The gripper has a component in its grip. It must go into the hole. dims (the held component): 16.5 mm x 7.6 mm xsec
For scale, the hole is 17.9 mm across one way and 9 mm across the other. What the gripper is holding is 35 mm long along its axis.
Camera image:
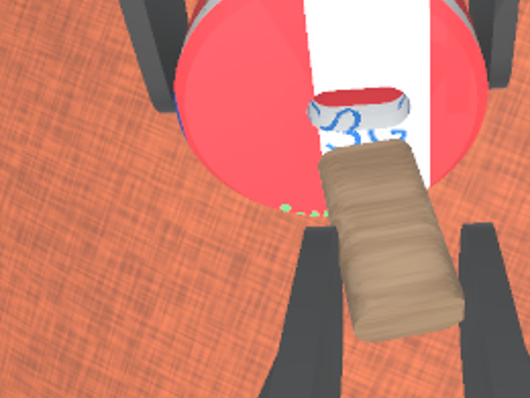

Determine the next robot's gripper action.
Swing the component's tail end 8.1° left, pivoting on its tip. Move the component 0.6 mm left and 6.3 mm toward the camera. Then guide it straight in.
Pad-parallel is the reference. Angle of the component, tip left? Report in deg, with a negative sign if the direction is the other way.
11.7
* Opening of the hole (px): [358, 109]
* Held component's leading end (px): [365, 160]
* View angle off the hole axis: 37.5°
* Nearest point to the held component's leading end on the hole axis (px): [360, 132]
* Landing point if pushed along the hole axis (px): [364, 137]
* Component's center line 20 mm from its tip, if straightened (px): [371, 247]
